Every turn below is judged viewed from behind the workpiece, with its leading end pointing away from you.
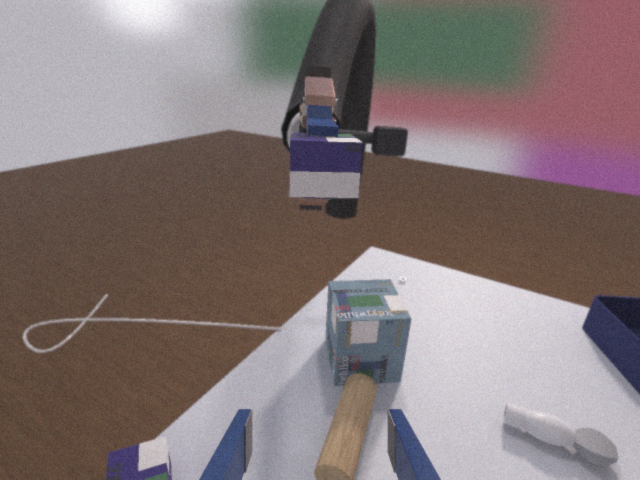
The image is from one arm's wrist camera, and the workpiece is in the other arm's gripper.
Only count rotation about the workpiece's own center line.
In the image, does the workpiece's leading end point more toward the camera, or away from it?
Toward

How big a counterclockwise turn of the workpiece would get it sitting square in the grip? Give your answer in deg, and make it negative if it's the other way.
2
